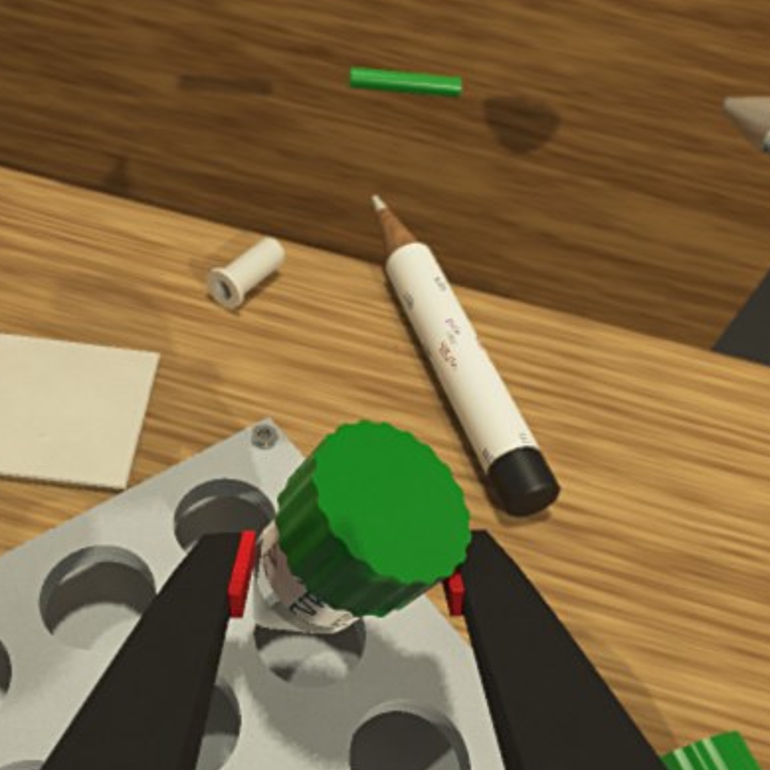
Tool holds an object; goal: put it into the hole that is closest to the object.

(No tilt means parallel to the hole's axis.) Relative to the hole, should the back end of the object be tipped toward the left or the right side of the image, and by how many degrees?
Toward the left side, 20 degrees
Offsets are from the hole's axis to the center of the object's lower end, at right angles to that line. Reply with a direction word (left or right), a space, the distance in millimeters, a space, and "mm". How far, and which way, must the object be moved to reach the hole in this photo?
right 10.2 mm
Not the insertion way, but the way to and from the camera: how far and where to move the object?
2.5 mm farther from the camera
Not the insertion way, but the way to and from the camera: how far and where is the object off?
2.5 mm too close to the camera
